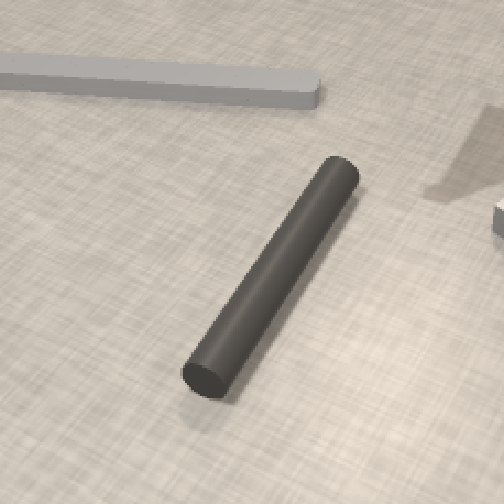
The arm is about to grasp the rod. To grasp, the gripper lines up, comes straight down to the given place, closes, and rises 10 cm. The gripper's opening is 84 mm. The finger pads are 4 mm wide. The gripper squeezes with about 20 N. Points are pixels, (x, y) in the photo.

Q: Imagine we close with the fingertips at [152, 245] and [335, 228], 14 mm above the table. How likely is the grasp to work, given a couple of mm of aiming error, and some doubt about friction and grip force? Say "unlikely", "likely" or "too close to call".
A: too close to call
